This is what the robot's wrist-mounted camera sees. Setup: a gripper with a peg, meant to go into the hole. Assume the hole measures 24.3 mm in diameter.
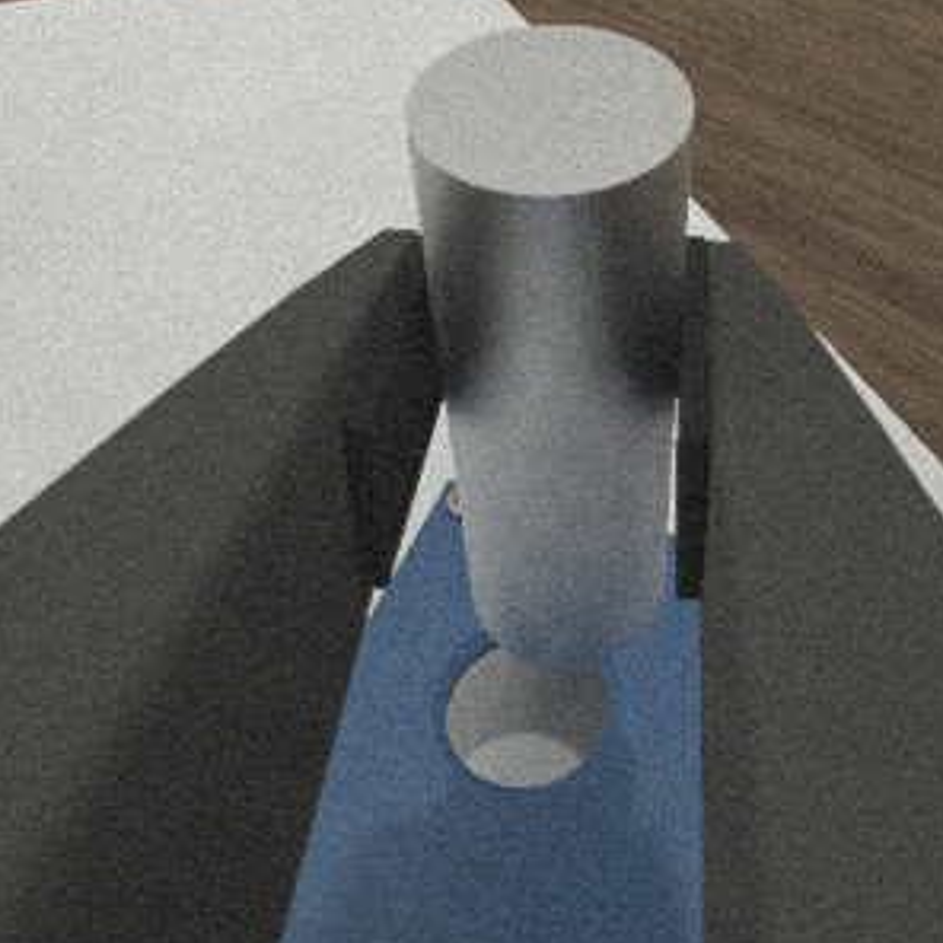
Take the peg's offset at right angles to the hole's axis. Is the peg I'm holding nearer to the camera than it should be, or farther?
It's nearer than it should be.
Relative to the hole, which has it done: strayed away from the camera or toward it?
toward
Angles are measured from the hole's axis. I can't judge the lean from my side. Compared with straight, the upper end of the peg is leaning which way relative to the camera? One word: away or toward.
toward
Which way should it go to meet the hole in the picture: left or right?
Left
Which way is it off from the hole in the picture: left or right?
Right
